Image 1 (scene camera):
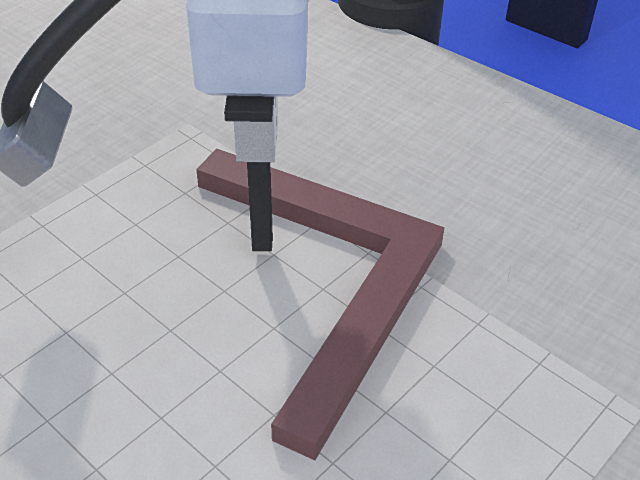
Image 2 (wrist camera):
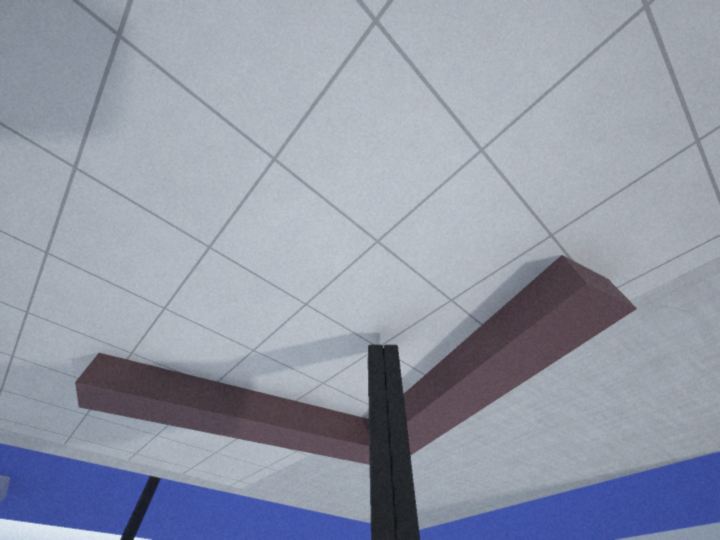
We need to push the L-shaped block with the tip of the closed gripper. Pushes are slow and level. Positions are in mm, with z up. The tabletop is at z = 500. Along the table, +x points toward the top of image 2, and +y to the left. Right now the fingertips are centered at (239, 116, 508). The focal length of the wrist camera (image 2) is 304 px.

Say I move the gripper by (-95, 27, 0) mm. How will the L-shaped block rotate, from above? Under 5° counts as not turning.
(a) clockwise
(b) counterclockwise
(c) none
c
